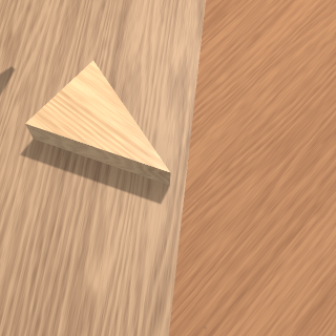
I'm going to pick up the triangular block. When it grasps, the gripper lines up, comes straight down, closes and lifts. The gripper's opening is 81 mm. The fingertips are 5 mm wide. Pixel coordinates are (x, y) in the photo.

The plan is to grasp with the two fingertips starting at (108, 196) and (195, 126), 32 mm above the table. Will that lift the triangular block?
No
